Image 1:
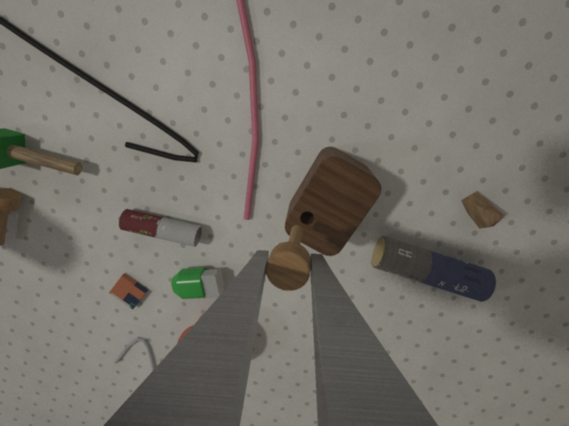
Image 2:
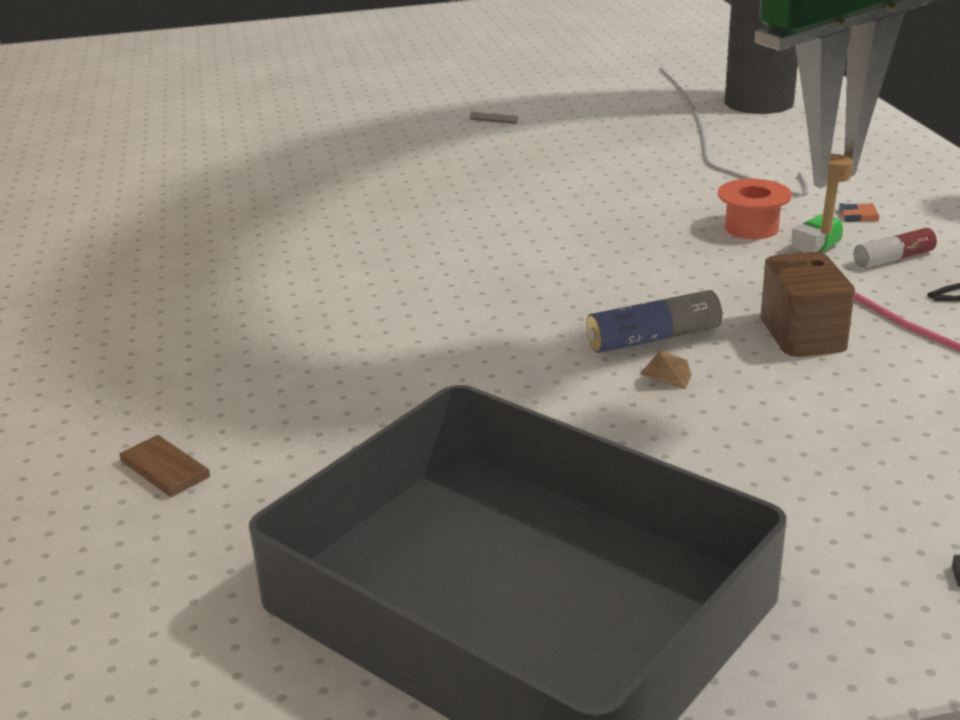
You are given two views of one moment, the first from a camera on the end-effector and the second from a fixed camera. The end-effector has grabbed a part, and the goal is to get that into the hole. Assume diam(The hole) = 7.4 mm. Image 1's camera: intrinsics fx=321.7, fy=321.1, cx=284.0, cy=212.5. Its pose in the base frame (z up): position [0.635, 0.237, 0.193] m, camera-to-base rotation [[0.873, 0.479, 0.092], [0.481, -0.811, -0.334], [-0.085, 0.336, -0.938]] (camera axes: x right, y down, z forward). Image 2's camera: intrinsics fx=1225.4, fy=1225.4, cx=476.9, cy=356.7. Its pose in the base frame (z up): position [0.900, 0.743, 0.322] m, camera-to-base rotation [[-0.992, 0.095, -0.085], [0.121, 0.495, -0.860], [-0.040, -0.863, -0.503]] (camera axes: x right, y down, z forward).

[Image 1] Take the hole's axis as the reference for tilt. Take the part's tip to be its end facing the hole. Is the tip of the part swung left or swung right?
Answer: It's swung right.
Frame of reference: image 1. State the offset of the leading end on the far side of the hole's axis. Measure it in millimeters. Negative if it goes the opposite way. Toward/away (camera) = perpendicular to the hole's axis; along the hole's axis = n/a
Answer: 1
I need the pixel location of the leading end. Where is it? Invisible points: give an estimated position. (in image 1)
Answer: x=297, y=230
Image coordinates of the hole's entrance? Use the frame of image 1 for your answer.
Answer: x=307, y=218
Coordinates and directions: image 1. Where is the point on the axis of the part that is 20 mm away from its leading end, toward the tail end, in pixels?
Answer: x=292, y=248
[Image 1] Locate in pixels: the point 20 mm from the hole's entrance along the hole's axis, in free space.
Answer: x=306, y=233
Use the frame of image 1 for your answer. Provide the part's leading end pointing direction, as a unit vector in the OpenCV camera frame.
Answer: [0.13, -0.33, 0.93]
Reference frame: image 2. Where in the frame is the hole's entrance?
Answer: x=817, y=263
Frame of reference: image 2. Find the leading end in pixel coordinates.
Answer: x=825, y=232
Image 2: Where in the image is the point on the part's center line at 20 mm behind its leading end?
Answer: x=830, y=196
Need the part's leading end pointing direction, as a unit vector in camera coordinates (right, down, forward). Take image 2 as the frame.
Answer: [0.01, 0.88, 0.48]
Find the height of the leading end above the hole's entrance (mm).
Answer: 16
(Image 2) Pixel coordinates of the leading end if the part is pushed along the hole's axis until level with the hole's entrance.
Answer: x=822, y=260
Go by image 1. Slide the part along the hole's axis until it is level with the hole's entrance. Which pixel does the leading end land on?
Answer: x=298, y=218
